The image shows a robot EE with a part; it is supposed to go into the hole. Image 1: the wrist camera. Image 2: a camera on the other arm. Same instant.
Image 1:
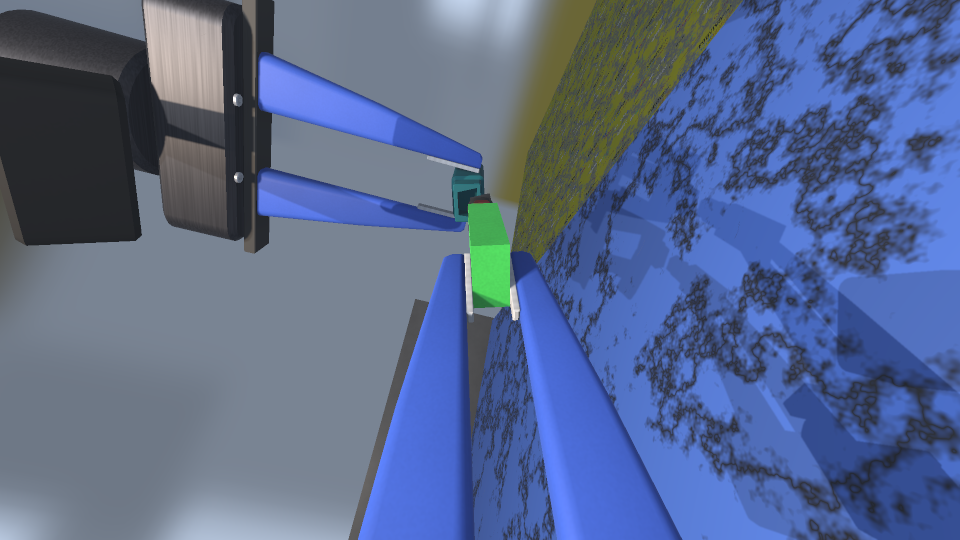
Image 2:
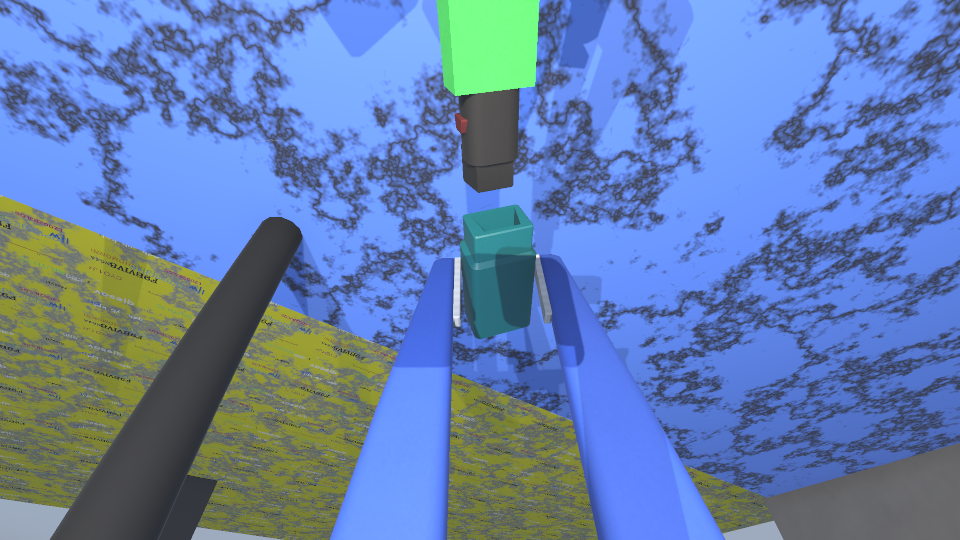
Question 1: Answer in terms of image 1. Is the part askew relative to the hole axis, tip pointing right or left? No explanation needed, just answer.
Left
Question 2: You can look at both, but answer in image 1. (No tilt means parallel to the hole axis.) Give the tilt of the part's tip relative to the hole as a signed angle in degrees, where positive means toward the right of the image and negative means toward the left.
-3°
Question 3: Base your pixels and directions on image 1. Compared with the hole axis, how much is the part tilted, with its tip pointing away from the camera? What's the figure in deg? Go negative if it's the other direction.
0
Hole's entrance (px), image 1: (467, 203)
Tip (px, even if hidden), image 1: (479, 208)
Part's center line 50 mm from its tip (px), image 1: (487, 254)
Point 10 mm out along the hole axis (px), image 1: (466, 209)
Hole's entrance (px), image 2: (497, 219)
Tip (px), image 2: (490, 183)
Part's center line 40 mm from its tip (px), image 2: (487, 17)
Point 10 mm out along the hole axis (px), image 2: (497, 188)
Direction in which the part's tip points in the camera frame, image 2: [0.04, 0.78, 0.62]
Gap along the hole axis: 8.6 mm
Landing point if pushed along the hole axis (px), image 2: (490, 209)
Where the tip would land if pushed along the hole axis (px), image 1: (480, 203)
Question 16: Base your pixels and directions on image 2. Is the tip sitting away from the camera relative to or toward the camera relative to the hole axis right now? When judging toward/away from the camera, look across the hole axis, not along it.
Away
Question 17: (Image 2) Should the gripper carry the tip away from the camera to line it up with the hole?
No
